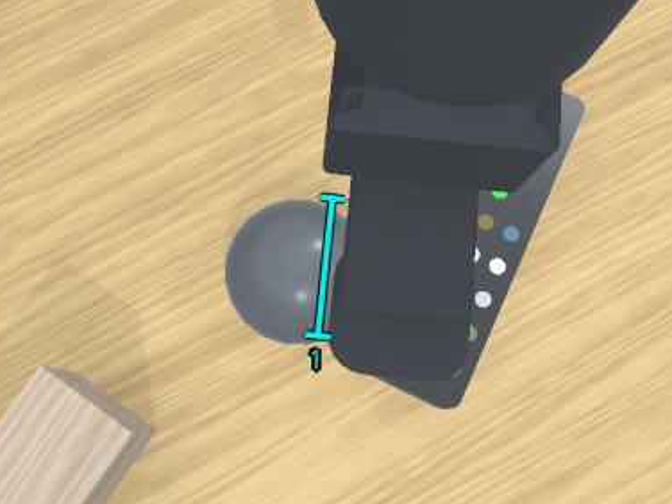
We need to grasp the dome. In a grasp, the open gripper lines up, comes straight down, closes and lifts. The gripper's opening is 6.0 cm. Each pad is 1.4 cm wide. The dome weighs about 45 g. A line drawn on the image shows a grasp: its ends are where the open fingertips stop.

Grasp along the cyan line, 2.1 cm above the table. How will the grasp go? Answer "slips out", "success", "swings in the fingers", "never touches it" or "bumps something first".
slips out
